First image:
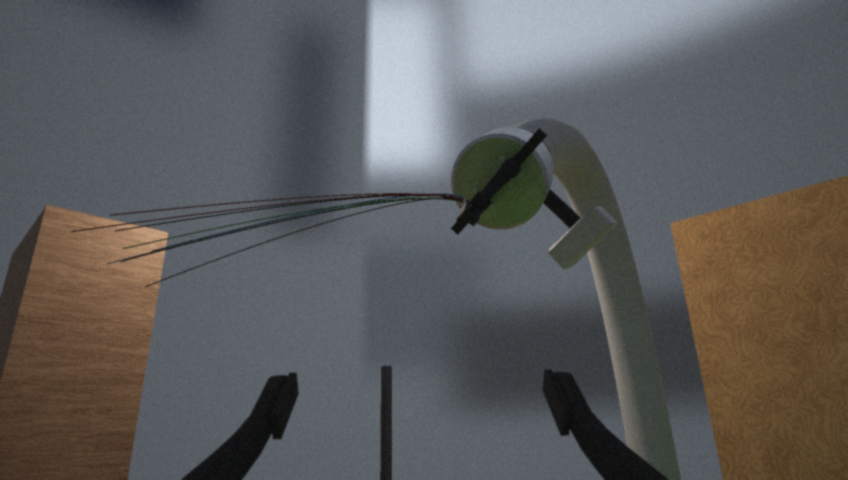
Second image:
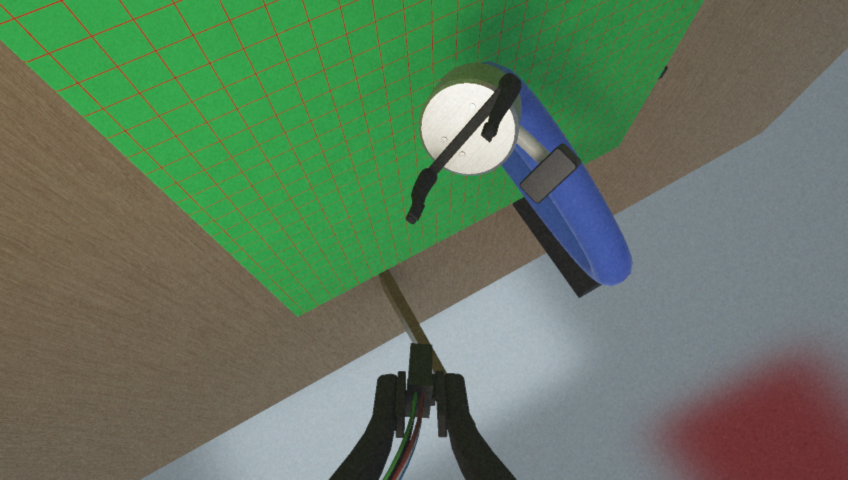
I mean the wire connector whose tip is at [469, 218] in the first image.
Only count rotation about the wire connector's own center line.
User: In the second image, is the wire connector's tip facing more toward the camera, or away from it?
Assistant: away
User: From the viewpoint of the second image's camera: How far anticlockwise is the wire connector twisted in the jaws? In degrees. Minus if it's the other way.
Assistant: -4
